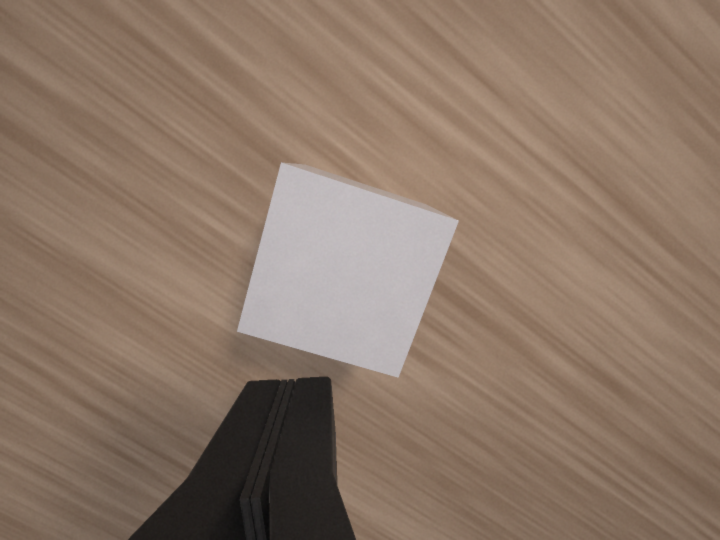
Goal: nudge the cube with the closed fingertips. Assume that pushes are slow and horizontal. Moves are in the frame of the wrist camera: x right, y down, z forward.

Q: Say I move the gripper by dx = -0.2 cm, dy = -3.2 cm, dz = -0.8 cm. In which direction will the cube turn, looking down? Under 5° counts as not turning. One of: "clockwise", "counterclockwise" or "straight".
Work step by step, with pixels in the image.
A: The push goes from (291, 409) to (274, 268).
In the image, it goes mostly up.
The center of mass is at (346, 258). Projected to the push's height, it's at (345, 262).
The push's line passes left of the center of mass.
Pushing up, left of the center of mass, turns it clockwise.
Answer: clockwise
